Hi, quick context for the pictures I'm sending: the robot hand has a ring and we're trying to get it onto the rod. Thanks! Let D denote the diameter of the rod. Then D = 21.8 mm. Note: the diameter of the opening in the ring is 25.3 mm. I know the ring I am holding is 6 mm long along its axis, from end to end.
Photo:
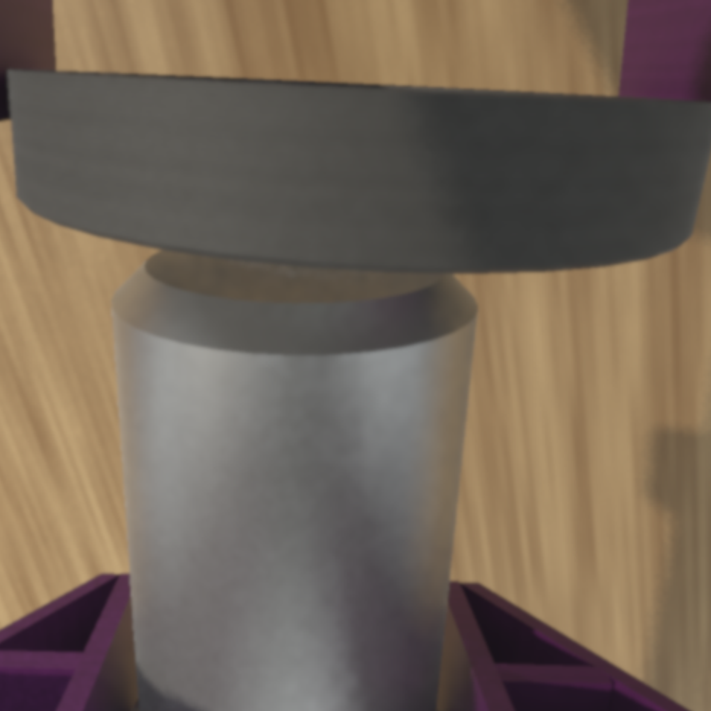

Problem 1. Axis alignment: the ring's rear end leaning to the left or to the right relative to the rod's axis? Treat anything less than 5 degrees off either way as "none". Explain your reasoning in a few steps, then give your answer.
Leading end at (343, 199)
10 mm back along its center line: (357, 16)
If it were straight, that would be at (351, 15)
The difference has a component of 6.5 px to the right
At about 18.2 px/mm, that's 6.5 / 18.2 = 0.4 mm
Its rear end leans asin(0.4 / 10) = 2° that way, so its leading end points to the left
So: none
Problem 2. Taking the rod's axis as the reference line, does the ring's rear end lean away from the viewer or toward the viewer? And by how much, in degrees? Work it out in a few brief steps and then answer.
Leading end at (343, 199)
10 mm back along its center line: (357, 16)
If it were straight, that would be at (351, 15)
The difference has a component of 0.1 px away from the viewer
At about 1.38 px/mm, that's 0.1 / 1.38 = 0.1 mm
Its rear end leans asin(0.1 / 10) = 1° that way, so its leading end points toward the viewer
So: Away, 1 degree
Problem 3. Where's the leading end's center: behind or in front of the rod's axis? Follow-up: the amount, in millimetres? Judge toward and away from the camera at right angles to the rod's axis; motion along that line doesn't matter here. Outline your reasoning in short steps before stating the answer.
Leading end at (343, 199), rod at (294, 262)
Gap along the axis ≈ 3.6 mm
Pushed straight on, it lands at (341, 257)
Its miss has a component of 5.0 px away from the viewer
Scale that way ≈ 3.73 px/mm
Offset = 5.0 / 3.73 = 1.3 mm
So: Behind, 1.3 mm
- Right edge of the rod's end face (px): (443, 265)
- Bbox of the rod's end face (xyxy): [144, 233, 445, 303]
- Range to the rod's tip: 4.7 cm
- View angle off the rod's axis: 77 degrees
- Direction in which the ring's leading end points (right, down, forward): [-0.04, 0.94, 0.35]
